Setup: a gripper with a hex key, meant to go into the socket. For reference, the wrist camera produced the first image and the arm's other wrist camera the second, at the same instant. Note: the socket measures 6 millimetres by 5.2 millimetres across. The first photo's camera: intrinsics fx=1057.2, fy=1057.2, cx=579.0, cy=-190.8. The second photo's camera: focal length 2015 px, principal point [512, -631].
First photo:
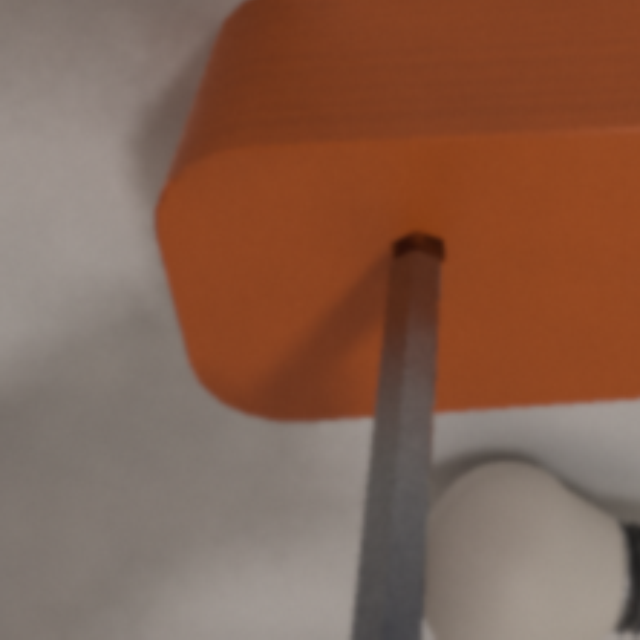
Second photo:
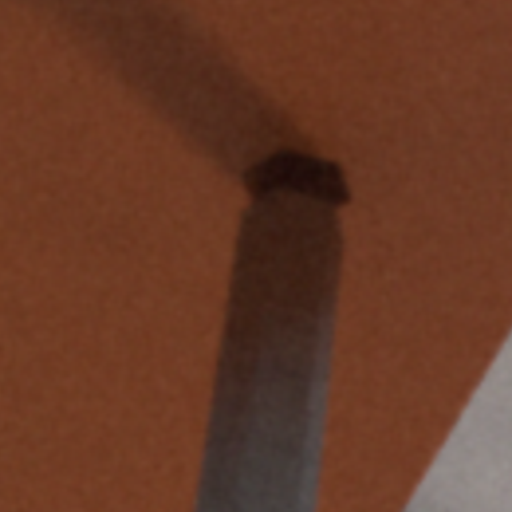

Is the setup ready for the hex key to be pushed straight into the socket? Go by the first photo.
Yes. It's lined up and straight, so push it straight in.
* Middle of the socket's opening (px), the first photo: [418, 251]
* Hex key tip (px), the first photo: [416, 266]
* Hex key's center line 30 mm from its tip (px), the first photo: [388, 619]
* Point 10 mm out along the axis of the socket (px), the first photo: [411, 344]
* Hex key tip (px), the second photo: [294, 217]
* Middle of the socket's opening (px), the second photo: [296, 186]
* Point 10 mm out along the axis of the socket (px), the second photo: [272, 371]
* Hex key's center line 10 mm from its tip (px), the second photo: [269, 407]
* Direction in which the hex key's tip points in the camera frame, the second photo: [0.02, -0.52, 0.85]
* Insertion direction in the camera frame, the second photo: [0.02, -0.52, 0.85]
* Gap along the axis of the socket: 1.8 mm
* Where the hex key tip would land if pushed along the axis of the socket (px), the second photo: [298, 186]
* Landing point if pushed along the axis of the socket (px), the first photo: [417, 251]
